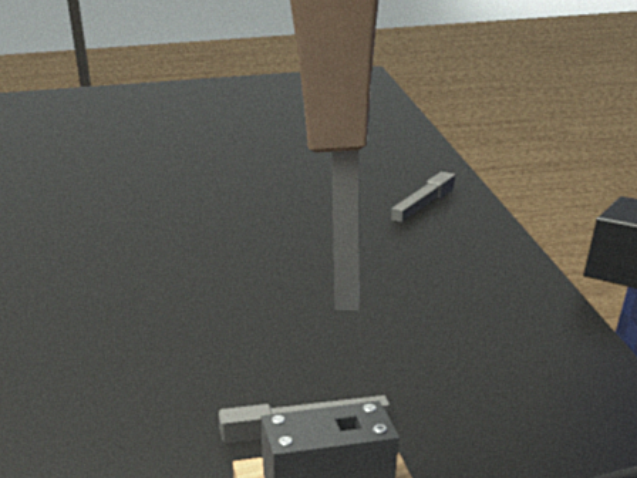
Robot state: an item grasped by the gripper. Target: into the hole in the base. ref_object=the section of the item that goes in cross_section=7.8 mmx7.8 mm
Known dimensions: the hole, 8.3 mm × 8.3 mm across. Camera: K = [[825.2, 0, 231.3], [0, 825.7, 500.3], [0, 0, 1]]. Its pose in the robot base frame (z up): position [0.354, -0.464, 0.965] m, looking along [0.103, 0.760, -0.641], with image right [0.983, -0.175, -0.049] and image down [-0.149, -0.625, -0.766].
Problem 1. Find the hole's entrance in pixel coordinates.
(348, 423)
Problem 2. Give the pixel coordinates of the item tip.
(347, 306)
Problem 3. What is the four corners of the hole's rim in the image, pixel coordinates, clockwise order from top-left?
(335, 418), (356, 415), (362, 427), (340, 430)
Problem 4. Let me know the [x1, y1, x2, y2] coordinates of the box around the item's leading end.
[334, 301, 359, 310]
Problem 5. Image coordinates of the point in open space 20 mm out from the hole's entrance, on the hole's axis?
(351, 375)
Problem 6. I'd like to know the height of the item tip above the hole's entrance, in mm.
46
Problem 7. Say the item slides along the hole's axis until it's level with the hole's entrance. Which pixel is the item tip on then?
(342, 420)
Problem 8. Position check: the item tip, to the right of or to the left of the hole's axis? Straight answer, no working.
left
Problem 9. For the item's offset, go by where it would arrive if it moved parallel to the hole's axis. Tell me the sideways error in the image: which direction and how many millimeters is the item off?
Left, 2 mm
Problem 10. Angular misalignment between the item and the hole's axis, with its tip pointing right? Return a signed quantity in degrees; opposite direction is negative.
3
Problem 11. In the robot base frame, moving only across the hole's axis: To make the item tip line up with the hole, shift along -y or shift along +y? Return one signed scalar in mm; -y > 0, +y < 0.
2
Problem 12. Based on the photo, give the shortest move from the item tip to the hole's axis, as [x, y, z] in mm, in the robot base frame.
[1.8, -2.4, 0.0]
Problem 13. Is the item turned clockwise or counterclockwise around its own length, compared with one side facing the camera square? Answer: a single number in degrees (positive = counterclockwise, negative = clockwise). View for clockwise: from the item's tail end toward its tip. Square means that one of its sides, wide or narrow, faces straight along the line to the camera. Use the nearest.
-2
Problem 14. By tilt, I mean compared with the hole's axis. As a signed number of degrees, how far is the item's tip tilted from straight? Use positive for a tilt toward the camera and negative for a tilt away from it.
+7°
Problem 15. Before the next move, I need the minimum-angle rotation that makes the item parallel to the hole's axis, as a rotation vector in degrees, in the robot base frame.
[7, 1, 0]
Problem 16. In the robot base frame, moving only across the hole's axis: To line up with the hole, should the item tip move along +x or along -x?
+x
